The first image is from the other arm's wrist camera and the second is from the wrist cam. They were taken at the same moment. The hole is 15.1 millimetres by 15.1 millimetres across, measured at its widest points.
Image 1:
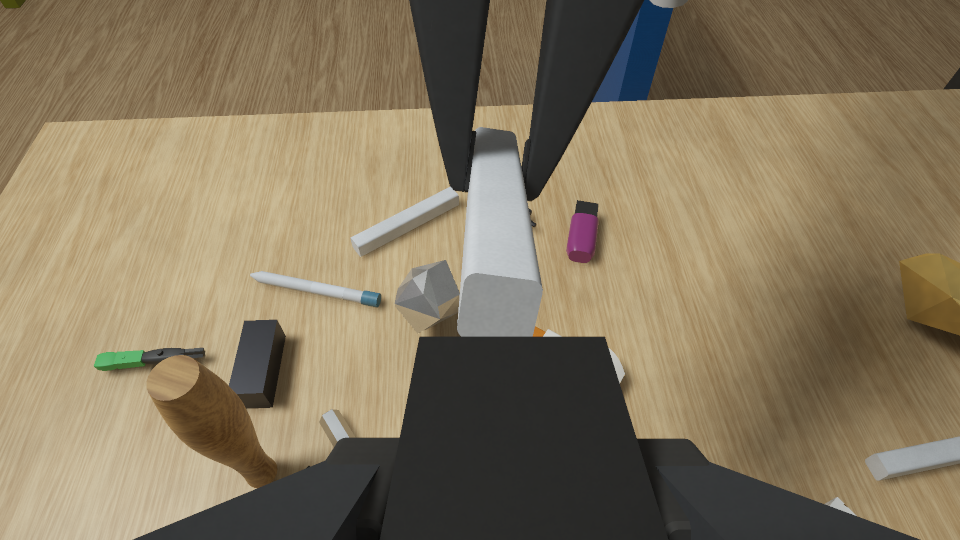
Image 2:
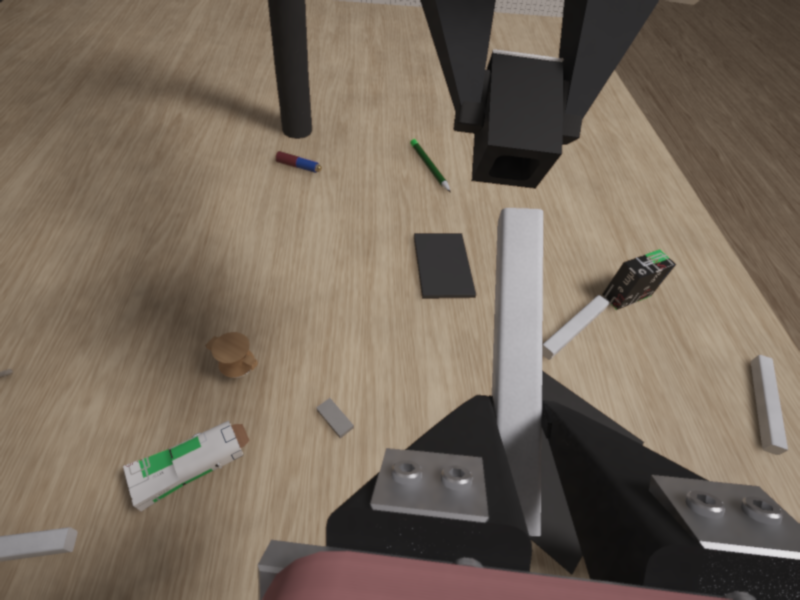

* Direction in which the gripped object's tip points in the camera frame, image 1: [-0.01, 0.48, -0.88]
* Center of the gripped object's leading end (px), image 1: (499, 310)
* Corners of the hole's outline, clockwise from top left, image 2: (498, 154), (543, 159), (527, 181), (486, 176)
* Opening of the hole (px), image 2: (513, 168)
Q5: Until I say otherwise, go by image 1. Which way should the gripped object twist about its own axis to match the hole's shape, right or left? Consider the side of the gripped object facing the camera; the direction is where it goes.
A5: Left
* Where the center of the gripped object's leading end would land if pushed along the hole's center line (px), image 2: (521, 163)
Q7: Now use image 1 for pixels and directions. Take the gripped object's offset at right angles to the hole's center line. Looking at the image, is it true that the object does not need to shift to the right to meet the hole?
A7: No
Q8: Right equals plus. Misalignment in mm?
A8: -1 mm
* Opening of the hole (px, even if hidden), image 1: (510, 407)
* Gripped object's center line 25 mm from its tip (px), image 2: (517, 290)
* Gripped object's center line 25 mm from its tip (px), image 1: (496, 245)
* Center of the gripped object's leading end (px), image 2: (519, 217)
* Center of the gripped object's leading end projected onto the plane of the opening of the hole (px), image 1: (500, 386)
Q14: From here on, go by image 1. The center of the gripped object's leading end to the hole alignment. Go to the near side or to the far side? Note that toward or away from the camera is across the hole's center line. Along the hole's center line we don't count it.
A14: Far side
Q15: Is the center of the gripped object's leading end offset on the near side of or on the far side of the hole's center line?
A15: Near side
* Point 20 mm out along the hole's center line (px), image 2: (511, 222)
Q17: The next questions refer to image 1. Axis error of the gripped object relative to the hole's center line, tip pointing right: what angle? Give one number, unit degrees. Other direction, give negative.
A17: 0.4
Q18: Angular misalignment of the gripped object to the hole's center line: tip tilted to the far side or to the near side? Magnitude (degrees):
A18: Far side, 0.5 degrees
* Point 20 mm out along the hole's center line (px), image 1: (507, 328)
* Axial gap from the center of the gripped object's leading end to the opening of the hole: 20 mm
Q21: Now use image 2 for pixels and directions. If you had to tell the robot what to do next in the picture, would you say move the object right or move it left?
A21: I'd say move it left.
